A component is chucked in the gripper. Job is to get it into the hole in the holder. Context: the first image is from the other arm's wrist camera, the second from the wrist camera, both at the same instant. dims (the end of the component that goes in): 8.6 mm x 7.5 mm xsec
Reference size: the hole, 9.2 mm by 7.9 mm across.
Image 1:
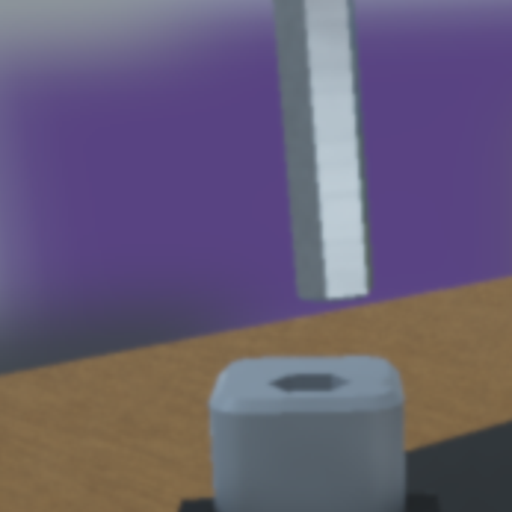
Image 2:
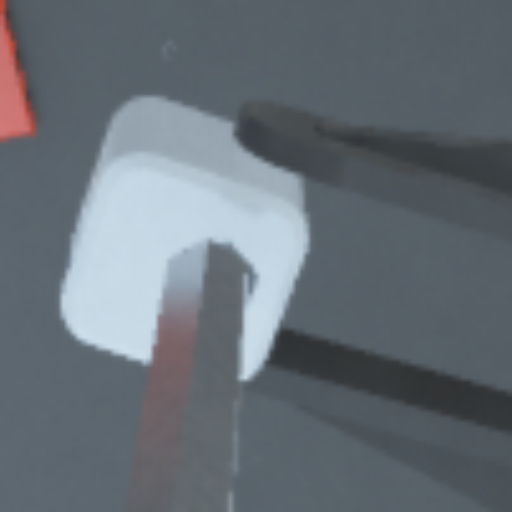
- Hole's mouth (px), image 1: [309, 382]
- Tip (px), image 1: [336, 296]
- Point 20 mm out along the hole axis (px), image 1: [303, 196]
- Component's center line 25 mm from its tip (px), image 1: [318, 54]
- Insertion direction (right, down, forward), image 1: [0.00, 0.96, 0.30]
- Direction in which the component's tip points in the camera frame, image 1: [0.05, 0.96, 0.28]
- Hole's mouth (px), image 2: [213, 283]
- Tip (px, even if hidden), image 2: [208, 279]
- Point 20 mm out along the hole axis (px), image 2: [212, 354]
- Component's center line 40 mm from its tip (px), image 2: [185, 462]
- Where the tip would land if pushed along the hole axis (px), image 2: [209, 249]
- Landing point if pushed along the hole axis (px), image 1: [338, 378]
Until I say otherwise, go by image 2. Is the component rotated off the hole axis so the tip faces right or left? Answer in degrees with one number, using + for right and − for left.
2.1
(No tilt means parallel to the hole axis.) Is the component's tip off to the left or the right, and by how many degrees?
The right, 2.1°
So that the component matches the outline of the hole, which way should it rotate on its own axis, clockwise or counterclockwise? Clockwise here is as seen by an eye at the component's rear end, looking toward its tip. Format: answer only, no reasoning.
Clockwise
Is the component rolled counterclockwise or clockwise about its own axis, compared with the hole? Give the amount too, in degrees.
Counterclockwise, 18.7 degrees
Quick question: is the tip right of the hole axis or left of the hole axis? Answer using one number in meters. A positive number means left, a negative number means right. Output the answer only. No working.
0.0005
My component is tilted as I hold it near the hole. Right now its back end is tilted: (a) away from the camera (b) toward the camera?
a
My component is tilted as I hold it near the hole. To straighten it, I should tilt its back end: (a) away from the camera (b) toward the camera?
b
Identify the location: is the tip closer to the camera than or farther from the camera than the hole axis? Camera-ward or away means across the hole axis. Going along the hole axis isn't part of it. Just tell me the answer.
Closer
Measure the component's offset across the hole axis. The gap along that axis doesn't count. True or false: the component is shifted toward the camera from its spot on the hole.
True
